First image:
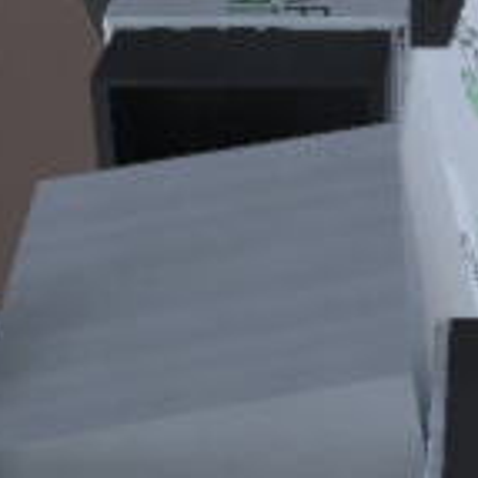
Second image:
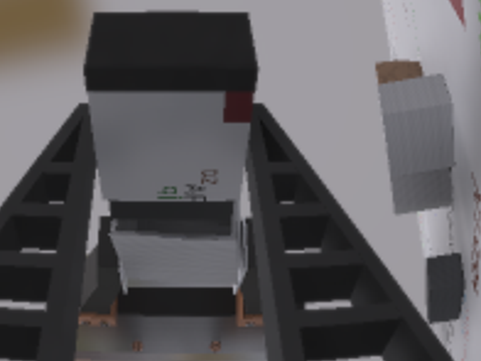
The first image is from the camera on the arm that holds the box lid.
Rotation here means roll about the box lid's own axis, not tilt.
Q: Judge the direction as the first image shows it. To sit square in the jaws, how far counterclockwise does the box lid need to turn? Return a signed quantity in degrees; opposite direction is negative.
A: -7

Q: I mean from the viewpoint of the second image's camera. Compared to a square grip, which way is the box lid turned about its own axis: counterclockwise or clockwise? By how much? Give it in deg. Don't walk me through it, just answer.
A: 7 degrees clockwise

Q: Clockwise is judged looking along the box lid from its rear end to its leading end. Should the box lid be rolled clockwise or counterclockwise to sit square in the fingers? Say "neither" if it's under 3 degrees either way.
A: clockwise

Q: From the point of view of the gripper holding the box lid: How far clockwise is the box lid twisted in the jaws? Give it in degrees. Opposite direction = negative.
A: -7
